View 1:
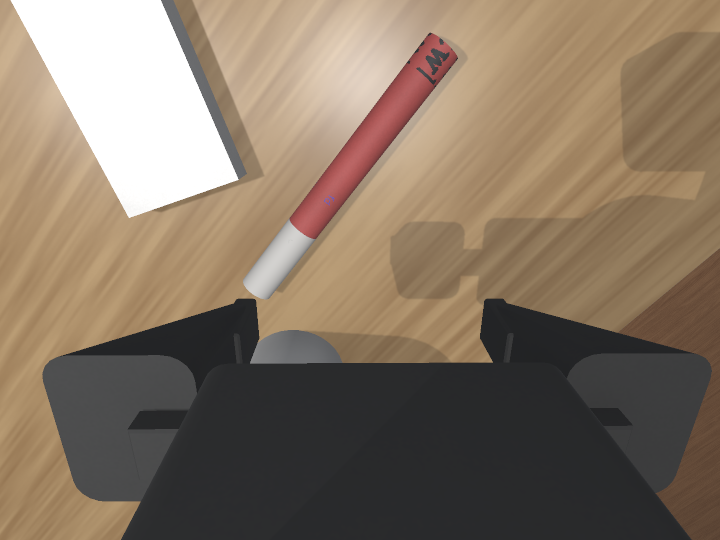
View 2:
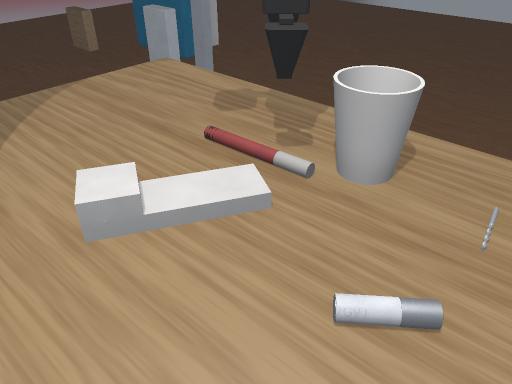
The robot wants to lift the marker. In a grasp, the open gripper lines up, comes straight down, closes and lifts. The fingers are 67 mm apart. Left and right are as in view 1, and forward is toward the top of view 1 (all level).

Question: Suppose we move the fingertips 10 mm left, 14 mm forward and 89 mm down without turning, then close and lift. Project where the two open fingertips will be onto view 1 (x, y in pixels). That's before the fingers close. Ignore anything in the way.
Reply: (271, 205) and (411, 206)

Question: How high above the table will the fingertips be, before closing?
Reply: 6 mm

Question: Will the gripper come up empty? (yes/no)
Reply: no

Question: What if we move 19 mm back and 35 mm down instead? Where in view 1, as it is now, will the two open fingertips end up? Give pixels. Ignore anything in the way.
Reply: (280, 321) and (451, 321)

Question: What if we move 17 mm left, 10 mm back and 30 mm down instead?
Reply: (230, 305) and (410, 305)

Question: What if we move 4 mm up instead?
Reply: (255, 325) and (485, 325)
